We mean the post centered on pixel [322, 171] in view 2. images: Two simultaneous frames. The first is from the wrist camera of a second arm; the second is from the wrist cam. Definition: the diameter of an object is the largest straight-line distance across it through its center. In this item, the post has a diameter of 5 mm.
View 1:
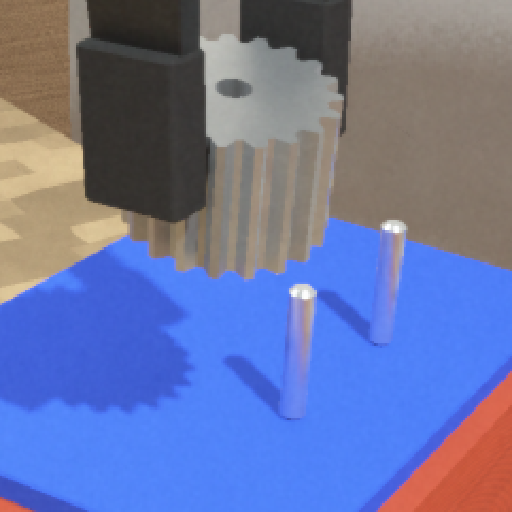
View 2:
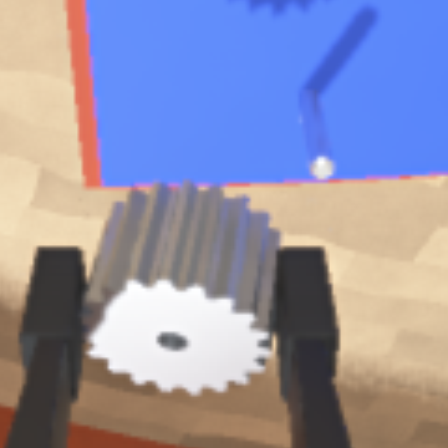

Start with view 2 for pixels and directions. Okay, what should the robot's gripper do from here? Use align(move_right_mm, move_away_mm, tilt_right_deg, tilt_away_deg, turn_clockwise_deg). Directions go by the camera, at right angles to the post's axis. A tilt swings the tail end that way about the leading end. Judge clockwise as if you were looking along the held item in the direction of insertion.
align(25.1, 4.0, 10, -6, 0)
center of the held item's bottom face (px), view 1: [225, 217]
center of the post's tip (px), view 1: [303, 287]
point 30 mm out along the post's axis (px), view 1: [317, 120]
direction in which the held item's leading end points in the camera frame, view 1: [-0.10, 0.69, 0.72]
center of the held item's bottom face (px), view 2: [193, 241]
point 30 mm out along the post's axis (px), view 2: [341, 279]
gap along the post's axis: 20.8 mm
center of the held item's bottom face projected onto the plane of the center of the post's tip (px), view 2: [193, 169]
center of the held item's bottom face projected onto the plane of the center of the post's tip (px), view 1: [219, 337]
